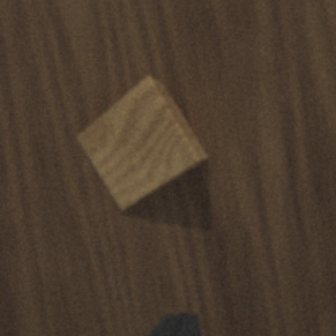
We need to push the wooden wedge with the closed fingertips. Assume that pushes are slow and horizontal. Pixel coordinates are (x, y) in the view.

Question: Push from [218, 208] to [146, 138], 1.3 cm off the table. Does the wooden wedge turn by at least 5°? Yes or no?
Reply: No
